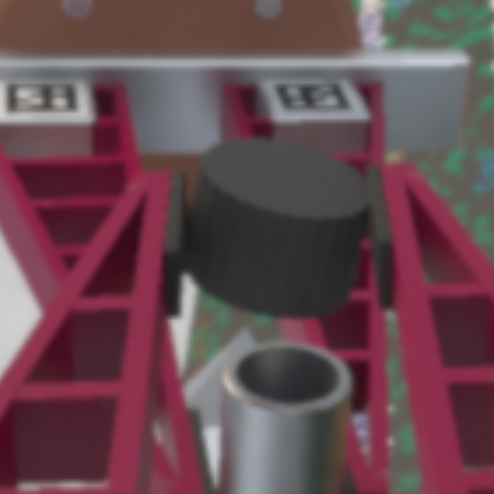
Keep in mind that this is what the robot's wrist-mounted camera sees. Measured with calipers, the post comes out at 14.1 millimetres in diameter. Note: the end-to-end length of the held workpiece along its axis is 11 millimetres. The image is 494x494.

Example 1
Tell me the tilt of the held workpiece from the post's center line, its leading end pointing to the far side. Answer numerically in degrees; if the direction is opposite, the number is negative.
-1

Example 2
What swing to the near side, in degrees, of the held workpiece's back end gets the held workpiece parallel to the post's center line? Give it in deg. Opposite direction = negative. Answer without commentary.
1

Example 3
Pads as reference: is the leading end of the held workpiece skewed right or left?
left

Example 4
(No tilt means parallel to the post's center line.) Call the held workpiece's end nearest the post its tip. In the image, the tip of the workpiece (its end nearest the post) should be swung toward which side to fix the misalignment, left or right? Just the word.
right

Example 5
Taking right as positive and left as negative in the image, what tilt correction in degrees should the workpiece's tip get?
8°
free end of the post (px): x=287, y=374
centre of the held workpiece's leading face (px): x=265, y=273
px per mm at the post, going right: 9.1
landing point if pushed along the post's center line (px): x=259, y=374
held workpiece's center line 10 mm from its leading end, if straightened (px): x=271, y=187
